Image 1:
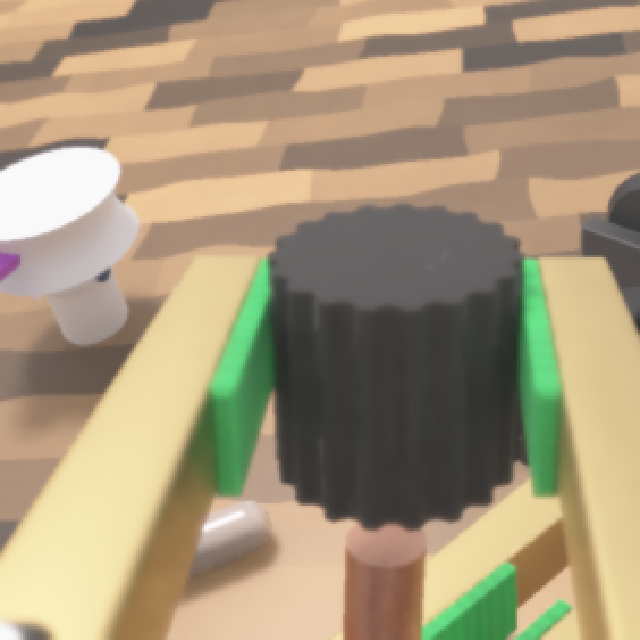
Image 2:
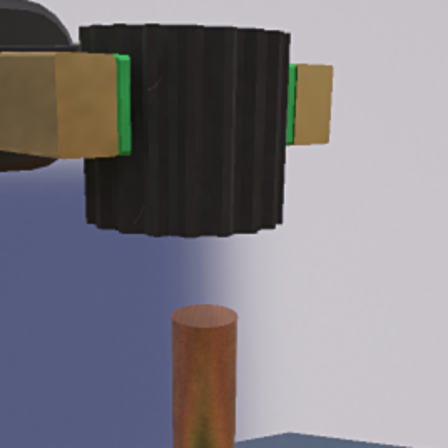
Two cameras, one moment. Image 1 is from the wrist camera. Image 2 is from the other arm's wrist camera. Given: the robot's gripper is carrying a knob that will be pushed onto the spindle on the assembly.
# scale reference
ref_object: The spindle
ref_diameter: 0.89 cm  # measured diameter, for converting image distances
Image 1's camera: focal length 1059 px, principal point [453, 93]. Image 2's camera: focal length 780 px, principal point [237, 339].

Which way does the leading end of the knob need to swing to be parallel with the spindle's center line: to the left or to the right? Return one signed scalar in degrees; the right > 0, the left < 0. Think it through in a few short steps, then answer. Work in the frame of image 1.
Leading end at [398, 451]
20 mm back along its center line: [396, 274]
If it were straight, that would be at [407, 270]
The difference has a component of 10.0 px to the left
At about 10.09 px/mm, that's 10.0 / 10.09 = 1.0 mm
Its back end leans asin(1.0 / 20) = 3° that way, so its leading end points to the right
So: -3
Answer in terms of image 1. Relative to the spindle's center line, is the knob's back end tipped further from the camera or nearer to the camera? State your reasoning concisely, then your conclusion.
If it were straight, the knob would be seen about 58° from end-on
It's seen about 56° from end-on
Its back end leans 58 - 56 = 2° nearer to the camera, so its leading end points further from the camera
So: Nearer
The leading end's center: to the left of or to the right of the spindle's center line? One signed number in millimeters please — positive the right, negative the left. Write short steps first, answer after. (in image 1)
Leading end at [398, 451], spindle at [386, 540]
Gap along the axis ≈ 12.6 mm
Pushed straight on, it lands at [393, 557]
Its miss has a component of 8.0 px to the right
Scale that way ≈ 9.28 px/mm
Offset = 8.0 / 9.28 = 0.9 mm
So: 0.9
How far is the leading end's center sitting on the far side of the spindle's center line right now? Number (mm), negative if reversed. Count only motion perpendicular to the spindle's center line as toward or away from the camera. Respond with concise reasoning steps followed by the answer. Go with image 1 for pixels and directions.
Image 1: leading end at [398, 451], spindle at [386, 540]
Image 2: leading end at [184, 219], spindle at [204, 315]
Let g be the gap along the axis, d the offset away from image 1's camera, and s the offset to the right in image 1
s ≈ 0.9 mm
In image 1 it looks 8.5 mm out along the axis: 0.81 g + 0.59 d = 8.5
In image 2 it looks 12.3 mm out along the axis: 0.94 g - 0.25 d - 0.24 s = 12.3
Solving: g = 12.6 mm, d = -2.8 mm
So: -2.8
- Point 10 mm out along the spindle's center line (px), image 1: [390, 458]
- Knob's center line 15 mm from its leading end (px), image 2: [185, 96]
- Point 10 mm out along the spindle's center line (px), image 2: [204, 242]
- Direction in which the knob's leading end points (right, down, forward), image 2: [-0.02, 0.95, 0.31]
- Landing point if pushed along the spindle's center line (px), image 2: [185, 311]
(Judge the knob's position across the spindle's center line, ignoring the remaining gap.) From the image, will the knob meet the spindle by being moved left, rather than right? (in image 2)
No
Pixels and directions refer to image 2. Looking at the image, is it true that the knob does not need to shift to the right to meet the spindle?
No
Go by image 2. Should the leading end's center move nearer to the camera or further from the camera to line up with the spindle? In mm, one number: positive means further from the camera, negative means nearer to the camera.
-1.5
